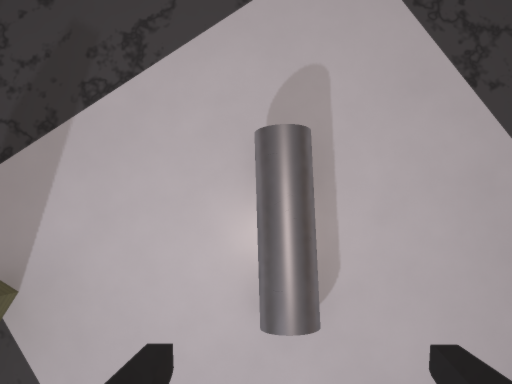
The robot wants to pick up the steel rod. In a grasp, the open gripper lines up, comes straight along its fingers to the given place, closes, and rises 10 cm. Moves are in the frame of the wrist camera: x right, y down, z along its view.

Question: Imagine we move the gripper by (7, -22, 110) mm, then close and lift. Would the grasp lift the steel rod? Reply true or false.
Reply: false
